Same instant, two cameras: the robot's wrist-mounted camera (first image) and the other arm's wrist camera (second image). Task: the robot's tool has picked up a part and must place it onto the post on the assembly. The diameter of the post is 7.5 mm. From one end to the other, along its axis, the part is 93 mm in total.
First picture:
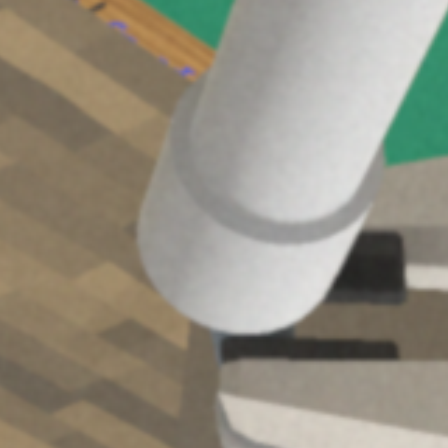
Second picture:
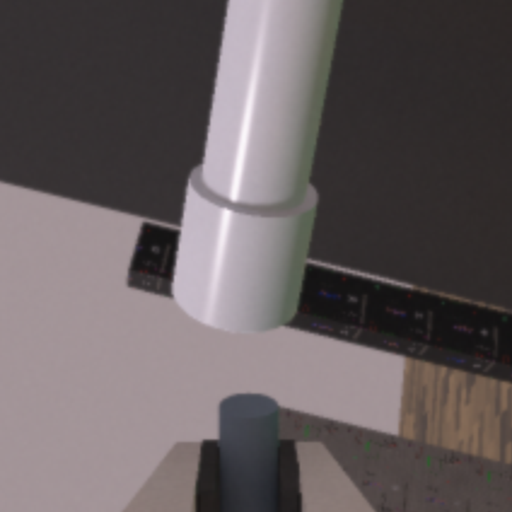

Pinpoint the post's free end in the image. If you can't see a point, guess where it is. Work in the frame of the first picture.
(243, 274)
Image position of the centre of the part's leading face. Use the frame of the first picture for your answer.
(237, 241)
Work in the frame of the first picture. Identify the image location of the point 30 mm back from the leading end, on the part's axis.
(322, 41)
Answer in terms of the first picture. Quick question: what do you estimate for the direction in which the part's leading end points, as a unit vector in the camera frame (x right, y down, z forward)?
[-0.22, 0.50, 0.84]
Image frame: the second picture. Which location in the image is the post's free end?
(248, 405)
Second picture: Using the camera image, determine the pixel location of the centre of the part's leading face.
(234, 297)
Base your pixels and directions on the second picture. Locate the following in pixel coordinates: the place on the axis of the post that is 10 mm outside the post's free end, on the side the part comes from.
(248, 326)
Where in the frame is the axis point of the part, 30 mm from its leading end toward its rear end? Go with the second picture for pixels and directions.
(273, 73)
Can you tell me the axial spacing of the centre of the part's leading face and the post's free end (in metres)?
0.0138 m
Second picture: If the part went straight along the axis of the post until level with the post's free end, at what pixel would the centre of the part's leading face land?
(234, 406)
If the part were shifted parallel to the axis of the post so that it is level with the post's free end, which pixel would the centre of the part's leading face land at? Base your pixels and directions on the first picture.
(247, 295)
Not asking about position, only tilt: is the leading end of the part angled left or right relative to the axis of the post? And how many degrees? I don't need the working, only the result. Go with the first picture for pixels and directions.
left, 15.3°
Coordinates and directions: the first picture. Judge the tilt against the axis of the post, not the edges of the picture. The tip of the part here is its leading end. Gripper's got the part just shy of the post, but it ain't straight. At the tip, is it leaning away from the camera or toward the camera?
Toward
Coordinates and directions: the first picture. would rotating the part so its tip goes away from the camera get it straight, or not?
yes
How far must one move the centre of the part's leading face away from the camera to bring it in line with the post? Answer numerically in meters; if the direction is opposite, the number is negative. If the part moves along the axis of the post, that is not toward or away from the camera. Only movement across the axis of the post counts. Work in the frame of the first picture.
0.0018
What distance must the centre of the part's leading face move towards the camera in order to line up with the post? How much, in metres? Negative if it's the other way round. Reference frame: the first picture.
-0.0018
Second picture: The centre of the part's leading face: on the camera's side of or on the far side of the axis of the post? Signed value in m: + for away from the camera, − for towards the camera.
-0.0004
